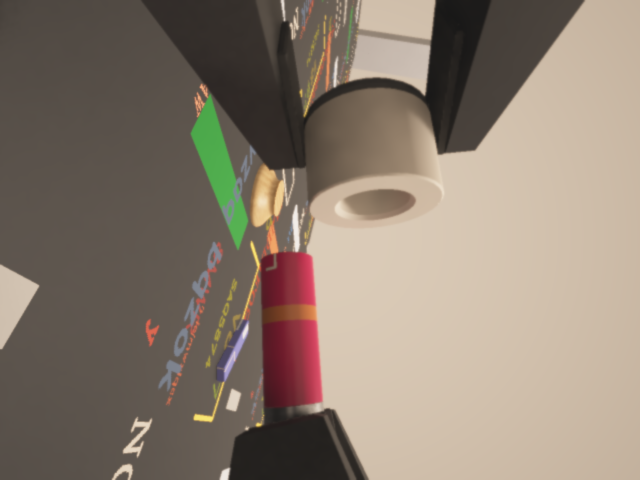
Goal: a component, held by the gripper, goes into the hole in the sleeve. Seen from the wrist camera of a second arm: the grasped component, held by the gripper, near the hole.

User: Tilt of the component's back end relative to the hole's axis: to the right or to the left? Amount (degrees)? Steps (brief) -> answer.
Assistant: Tip at (286, 258)
30 mm back along its center line: (292, 375)
If it were straight, that would be at (290, 375)
The difference has a component of 2.2 px to the right
At about 4.05 px/mm, that's 2.2 / 4.05 = 0.5 mm
Its back end leans asin(0.5 / 30) = 1° that way, so its tip points to the left
Final answer: right, 1 degree

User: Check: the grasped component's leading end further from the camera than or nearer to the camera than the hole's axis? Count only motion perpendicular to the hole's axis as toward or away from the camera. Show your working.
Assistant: Tip at (286, 258), hole at (374, 206)
Gap along the axis ≈ 7.0 mm
Pushed straight in, it lands at (286, 234)
Its miss has a component of 21.6 px further from the camera
Scale that way ≈ 1.35 px/mm
Offset = 21.6 / 1.35 = 16.0 mm
Final answer: further

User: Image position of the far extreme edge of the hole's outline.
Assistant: (371, 218)

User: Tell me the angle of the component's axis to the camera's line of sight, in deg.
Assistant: 73 degrees

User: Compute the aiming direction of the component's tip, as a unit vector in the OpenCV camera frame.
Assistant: [-0.08, -0.94, 0.34]
